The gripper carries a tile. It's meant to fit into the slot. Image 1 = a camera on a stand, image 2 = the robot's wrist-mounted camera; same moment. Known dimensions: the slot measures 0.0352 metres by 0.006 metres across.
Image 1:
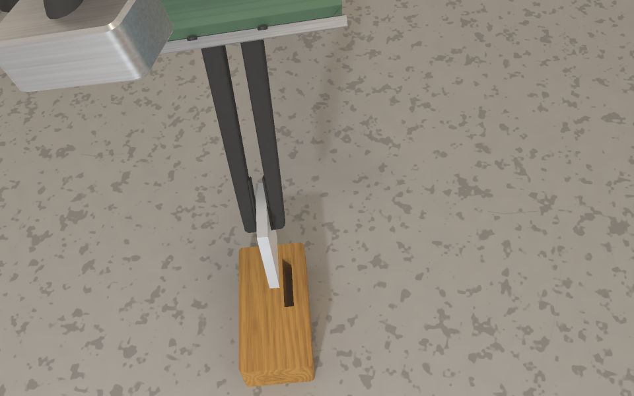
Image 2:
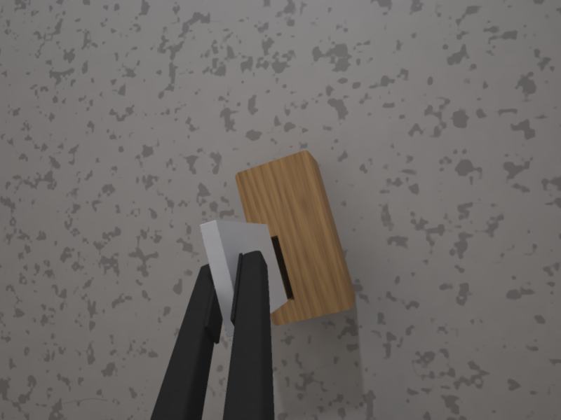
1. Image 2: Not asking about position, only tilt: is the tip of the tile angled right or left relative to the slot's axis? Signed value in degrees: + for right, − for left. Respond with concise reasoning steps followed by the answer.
Tip at (271, 263)
50 mm back along its center line: (228, 275)
If it were straight, that would be at (228, 275)
The difference has a component of 0.0 px right
At about 2.95 px/mm, that's 0.0 / 2.95 = 0.0 mm
Its back end leans asin(0.0 / 50) = 0° that way
Answer: 0

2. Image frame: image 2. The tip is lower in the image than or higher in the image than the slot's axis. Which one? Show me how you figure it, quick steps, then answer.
Tip at (271, 263), slot at (280, 268)
Gap along the axis ≈ 33.5 mm
Pushed straight in, it lands at (288, 258)
Its miss has a component of 9.9 px up in the image
Scale that way ≈ 1.89 px/mm
Offset = 9.9 / 1.89 = 5.2 mm
Answer: Higher

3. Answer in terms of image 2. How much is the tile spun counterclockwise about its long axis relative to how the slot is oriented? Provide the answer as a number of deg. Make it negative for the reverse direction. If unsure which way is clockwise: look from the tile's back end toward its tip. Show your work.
Across its tip, its midline runs from (261, 226) to (281, 302)
Matched to the slot, that would run from (261, 226) to (281, 302)
So it's rolled about 0°
Answer: 0

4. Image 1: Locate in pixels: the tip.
(273, 262)

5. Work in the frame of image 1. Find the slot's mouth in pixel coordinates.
(287, 281)

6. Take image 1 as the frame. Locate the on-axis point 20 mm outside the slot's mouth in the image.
(284, 266)

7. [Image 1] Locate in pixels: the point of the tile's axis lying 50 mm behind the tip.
(262, 215)

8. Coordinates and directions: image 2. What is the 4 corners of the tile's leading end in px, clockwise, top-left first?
(255, 227), (267, 224), (287, 300), (275, 303)

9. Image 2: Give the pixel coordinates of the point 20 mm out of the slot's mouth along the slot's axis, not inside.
(270, 272)

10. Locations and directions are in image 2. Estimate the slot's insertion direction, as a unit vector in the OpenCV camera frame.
[0.25, 0.06, 0.97]

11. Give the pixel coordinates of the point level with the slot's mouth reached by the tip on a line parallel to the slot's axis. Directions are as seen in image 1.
(279, 287)

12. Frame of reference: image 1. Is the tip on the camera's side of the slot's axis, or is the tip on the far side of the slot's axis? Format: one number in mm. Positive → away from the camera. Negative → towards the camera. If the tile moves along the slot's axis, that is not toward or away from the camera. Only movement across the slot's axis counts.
-3.0

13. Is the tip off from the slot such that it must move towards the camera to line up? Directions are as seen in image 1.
No
